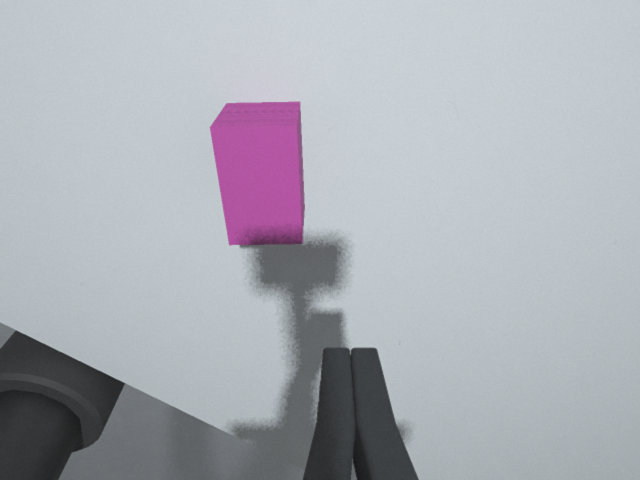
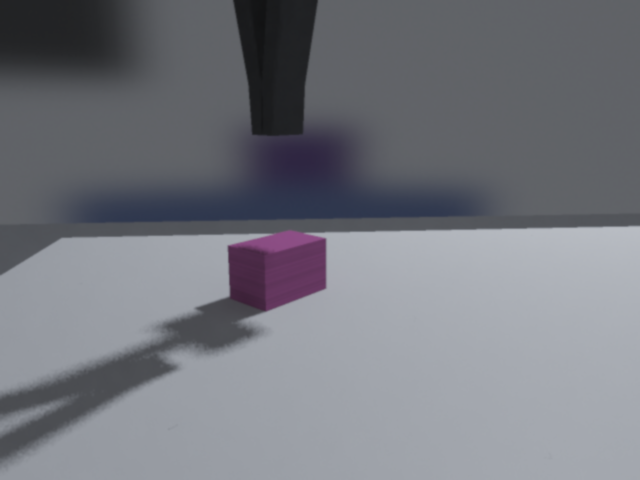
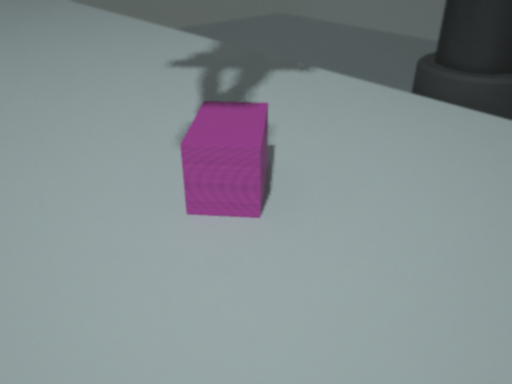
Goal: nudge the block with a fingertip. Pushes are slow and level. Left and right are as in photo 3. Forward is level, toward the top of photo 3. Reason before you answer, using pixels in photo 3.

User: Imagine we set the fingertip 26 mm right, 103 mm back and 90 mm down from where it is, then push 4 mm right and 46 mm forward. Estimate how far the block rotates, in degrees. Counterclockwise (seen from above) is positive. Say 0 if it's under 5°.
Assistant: Center of mass: (229, 155)
Path: (206, 248) to (224, 184)
The line of the push goes through the center of mass.
That leaves almost no lever to turn it.
Answer: 0
